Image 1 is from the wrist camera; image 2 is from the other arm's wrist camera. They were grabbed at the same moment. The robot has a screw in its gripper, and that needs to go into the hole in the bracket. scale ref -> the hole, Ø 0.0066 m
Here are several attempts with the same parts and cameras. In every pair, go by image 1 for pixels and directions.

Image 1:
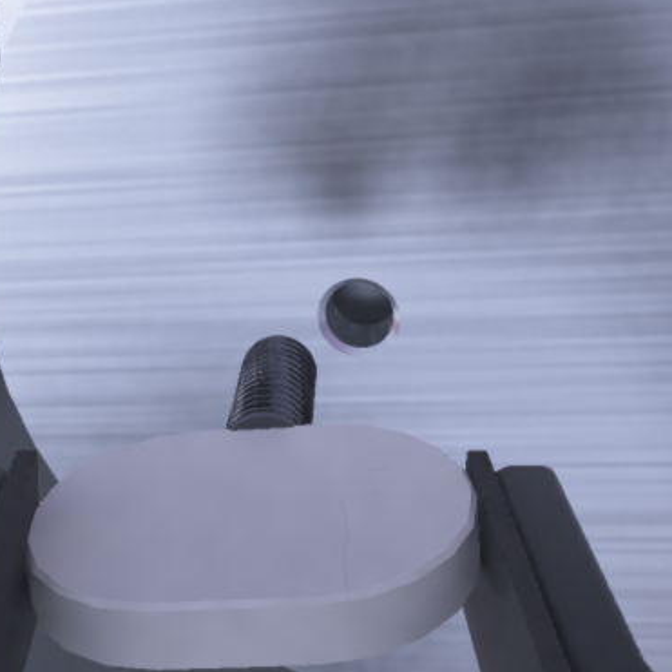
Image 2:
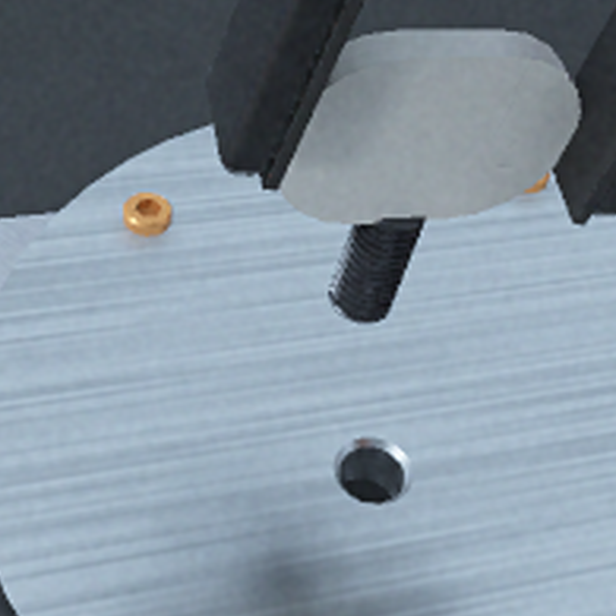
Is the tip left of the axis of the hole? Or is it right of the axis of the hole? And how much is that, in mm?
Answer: 5 mm left

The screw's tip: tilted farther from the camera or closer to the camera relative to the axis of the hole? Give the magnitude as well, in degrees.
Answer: 1.3° farther
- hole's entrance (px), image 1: [358, 318]
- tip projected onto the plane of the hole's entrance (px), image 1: [314, 273]

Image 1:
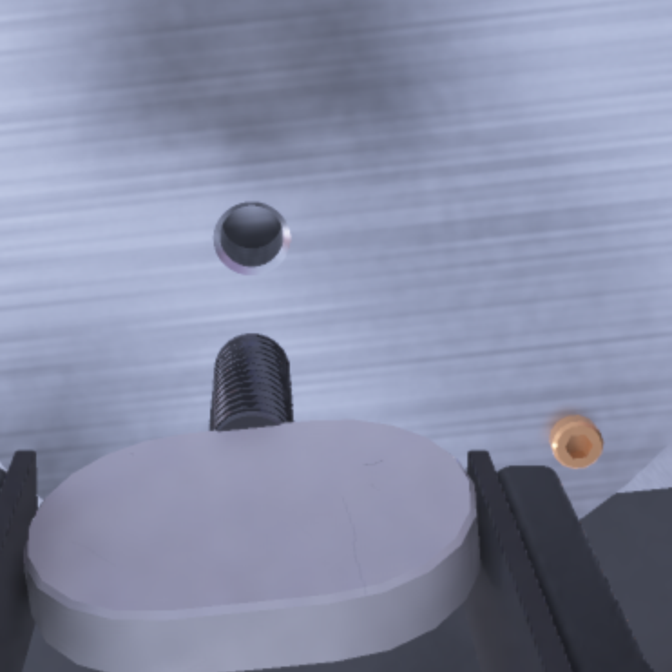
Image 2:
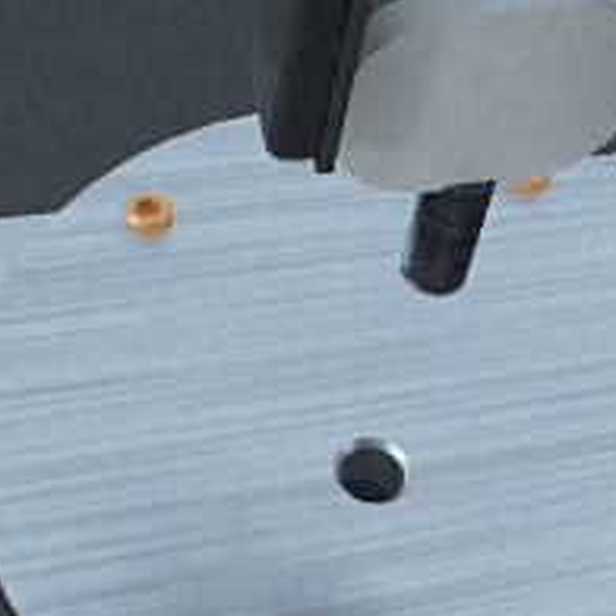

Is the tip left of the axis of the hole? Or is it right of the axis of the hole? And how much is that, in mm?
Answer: 0 mm

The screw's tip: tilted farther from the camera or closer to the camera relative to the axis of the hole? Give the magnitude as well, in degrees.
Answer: 0.0°
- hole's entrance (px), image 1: [251, 238]
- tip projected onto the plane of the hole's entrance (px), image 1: [251, 238]

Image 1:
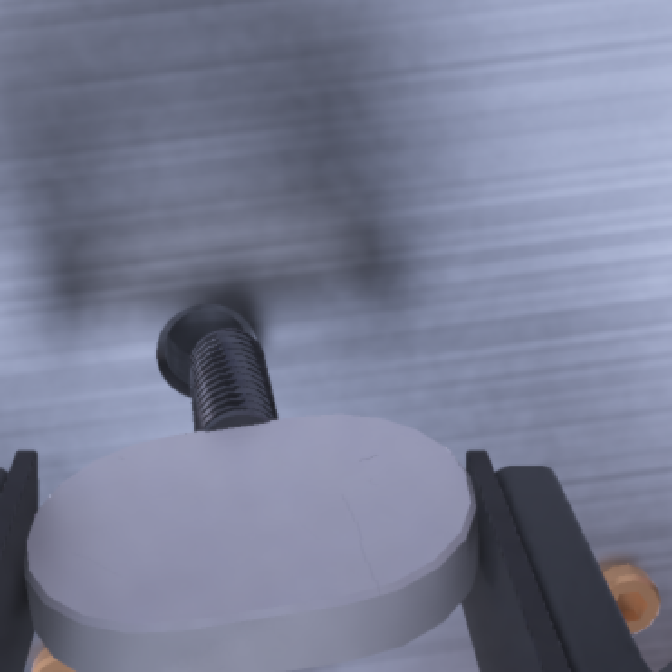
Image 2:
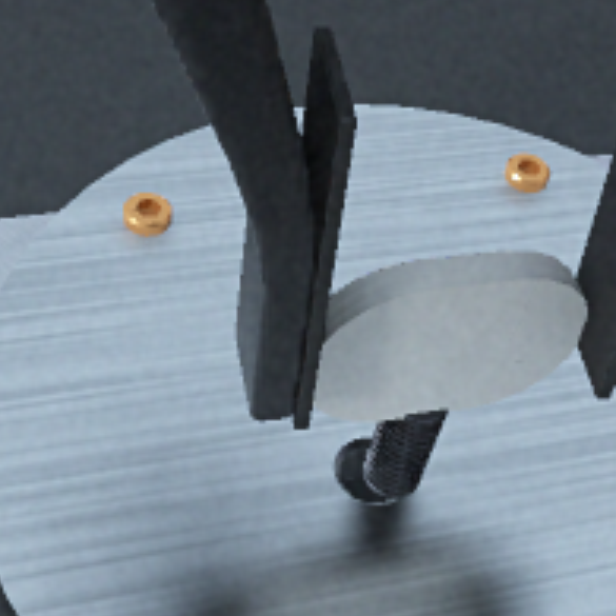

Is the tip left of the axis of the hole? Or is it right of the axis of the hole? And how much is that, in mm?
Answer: 2 mm right

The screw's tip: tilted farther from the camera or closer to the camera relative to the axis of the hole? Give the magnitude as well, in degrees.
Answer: 1.6° closer
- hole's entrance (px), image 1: [207, 352]
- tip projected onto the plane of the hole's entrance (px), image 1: [227, 360]

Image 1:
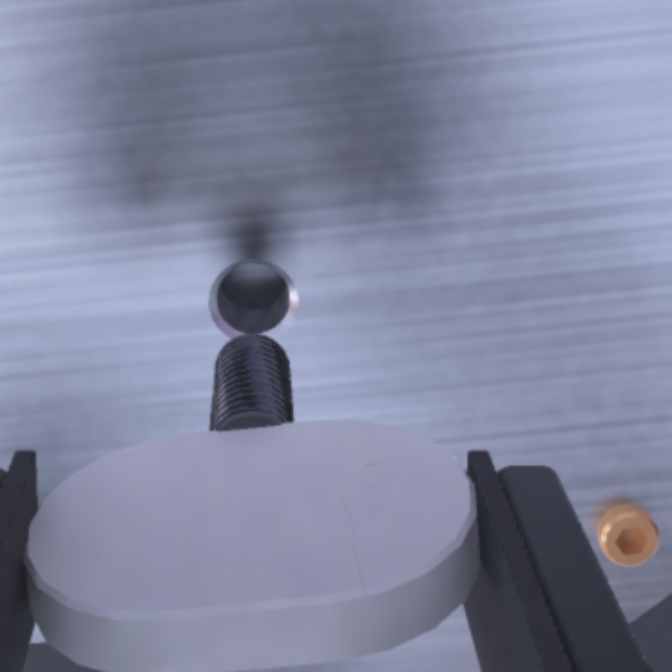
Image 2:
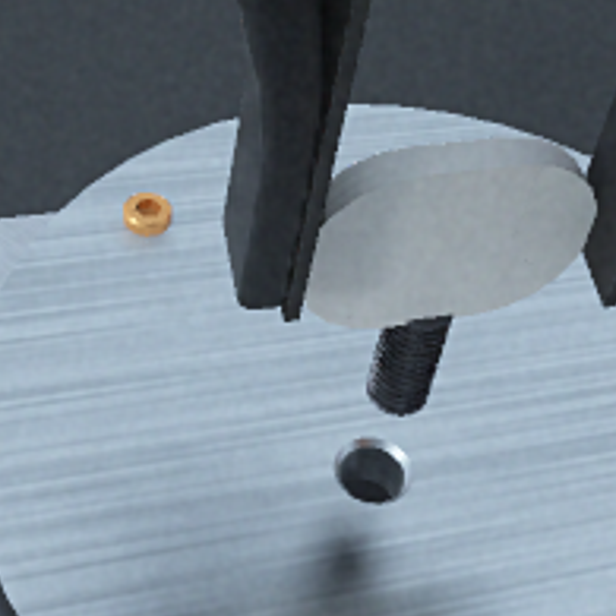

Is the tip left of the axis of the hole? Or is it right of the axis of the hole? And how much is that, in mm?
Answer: 0 mm

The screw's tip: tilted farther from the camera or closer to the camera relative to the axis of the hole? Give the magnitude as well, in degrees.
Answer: 0.0°
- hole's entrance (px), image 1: [253, 302]
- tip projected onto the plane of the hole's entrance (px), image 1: [252, 303]

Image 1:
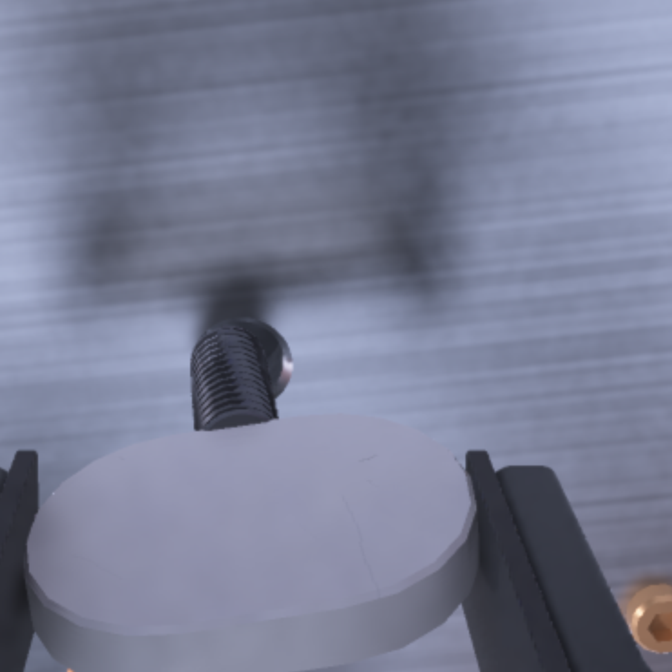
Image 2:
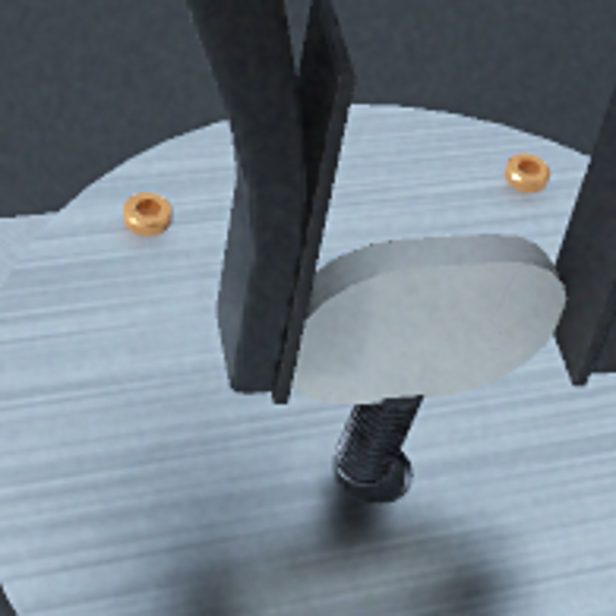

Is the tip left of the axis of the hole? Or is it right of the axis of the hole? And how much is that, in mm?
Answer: 1 mm left

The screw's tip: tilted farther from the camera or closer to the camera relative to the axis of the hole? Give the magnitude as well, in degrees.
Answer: 0.3° farther
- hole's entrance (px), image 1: [241, 364]
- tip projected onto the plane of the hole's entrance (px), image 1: [227, 357]

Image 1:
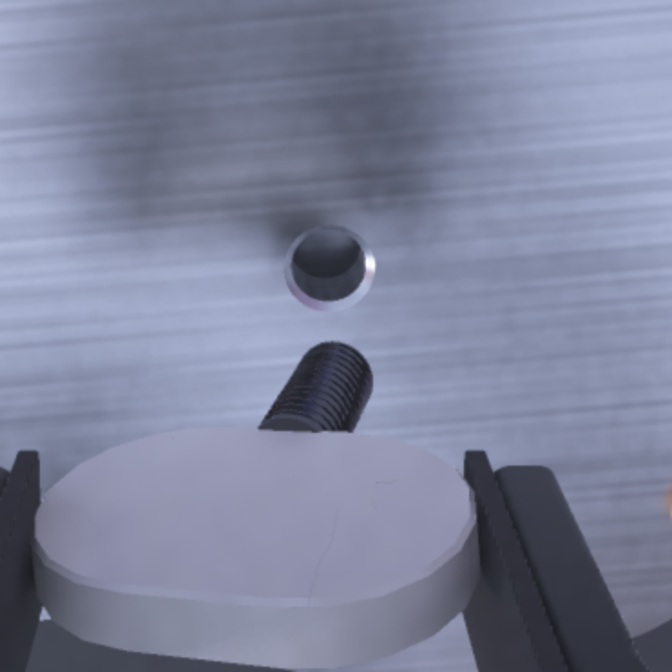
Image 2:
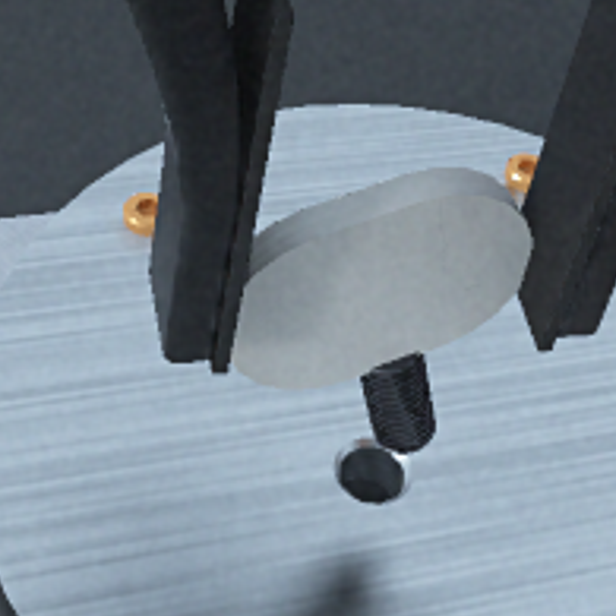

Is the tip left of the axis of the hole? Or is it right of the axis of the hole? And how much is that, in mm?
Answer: 1 mm left

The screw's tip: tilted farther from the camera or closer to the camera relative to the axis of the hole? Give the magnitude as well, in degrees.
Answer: 4.0° farther
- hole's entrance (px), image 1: [329, 268]
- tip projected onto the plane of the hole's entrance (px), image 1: [326, 312]
